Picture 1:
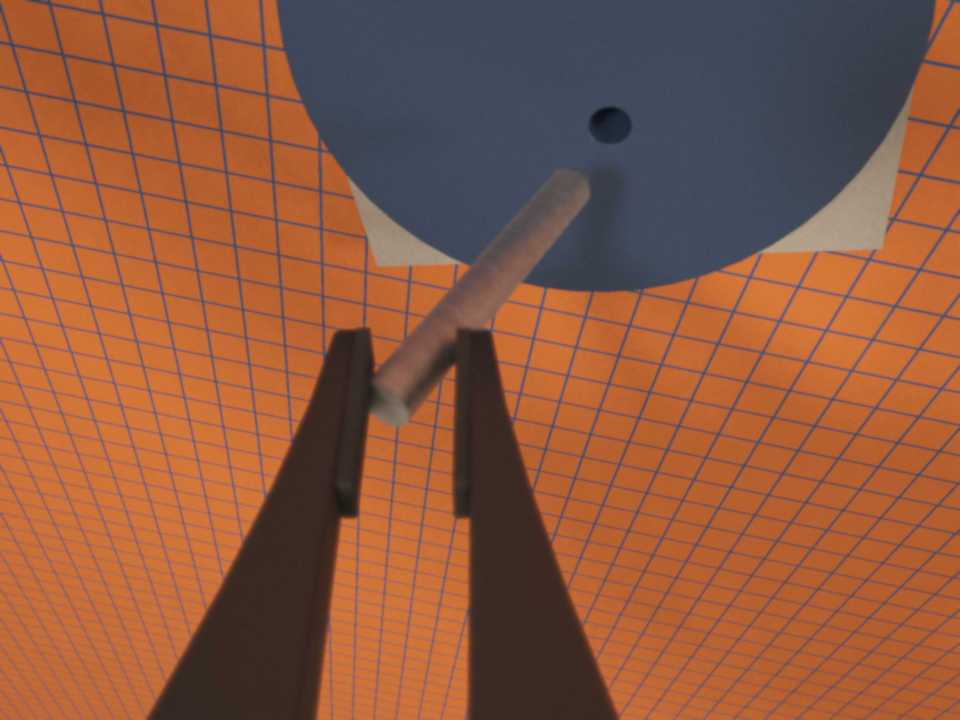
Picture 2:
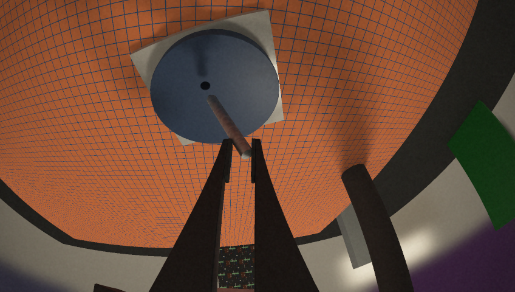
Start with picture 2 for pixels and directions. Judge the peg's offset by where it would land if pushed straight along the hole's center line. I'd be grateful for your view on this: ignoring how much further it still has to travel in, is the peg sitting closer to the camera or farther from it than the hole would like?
closer
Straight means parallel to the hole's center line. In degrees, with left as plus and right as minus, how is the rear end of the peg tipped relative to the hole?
-20°
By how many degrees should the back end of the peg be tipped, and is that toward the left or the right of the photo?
20°, toward the left.
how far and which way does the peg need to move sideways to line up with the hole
4 mm left
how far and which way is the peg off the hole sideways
4 mm right
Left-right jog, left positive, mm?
4 mm
